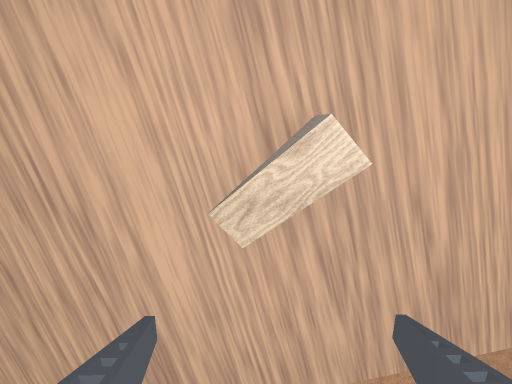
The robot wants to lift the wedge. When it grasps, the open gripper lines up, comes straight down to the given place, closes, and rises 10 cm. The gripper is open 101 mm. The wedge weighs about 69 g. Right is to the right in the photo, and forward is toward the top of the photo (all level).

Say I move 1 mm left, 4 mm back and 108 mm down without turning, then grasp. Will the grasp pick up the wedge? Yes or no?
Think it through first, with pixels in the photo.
Open fingertips: [201, 234] and [325, 233]
Their height above the table: 10 mm
Way in: clear.
The fingers overlap it by 4 mm from their tips.
They meet a corner or a slope.
That's too steep for friction to hold.
Answer: No

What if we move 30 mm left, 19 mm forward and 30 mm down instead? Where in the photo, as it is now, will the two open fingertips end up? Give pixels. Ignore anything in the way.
[114, 254] and [311, 253]
